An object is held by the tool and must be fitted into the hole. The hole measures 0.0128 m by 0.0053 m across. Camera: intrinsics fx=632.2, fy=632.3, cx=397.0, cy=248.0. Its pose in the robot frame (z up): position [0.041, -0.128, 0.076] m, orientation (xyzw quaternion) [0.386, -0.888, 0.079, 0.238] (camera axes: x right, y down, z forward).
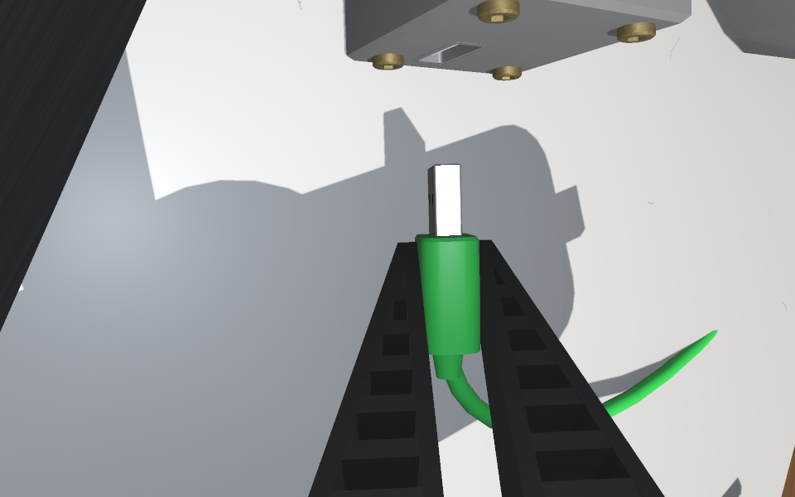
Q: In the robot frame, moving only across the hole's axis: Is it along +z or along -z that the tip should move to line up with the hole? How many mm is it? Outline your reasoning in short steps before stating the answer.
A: Move right ≈ 1.4 mm, along [-0.54, -0.63, 0.55]
Move farther from the camera ≈ 2.3 mm, along [-0.36, -0.42, -0.83]
z: 1.4 × 0.55 + 2.3 × -0.83 = -1.1 mm
So: 1.1 mm -z
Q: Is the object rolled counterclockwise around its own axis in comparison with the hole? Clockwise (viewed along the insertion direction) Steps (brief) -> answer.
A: Across its tip, its midline runs from (430, 166) to (456, 165)
Matched to the hole, that would run from (432, 166) to (454, 166)
So it's rolled about 27° counterclockwise
So: Yes
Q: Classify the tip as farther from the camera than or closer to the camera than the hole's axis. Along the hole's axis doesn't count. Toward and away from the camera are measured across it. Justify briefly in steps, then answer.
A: Tip at (443, 166), hole at (448, 53)
Gap along the axis ≈ 19.6 mm
Pushed straight in, it lands at (440, 51)
Its miss has a component of 3.2 px closer to the camera
Scale that way ≈ 1.4 px/mm
Offset = 3.2 / 1.4 = 2.3 mm
So: Closer
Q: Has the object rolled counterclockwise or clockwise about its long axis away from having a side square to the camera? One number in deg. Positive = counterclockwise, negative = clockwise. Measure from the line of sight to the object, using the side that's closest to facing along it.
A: -6
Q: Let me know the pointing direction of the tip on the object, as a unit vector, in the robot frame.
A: [0.76, -0.65, 0.00]
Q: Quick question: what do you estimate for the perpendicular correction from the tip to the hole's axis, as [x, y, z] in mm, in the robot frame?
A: [-1.5, -1.8, -1.1]
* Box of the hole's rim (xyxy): [416, 43, 482, 63]
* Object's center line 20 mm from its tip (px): (446, 281)
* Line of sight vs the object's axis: 86 degrees
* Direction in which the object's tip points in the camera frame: [-0.03, -1.00, -0.06]
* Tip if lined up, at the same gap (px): (451, 166)
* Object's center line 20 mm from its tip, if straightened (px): (446, 281)
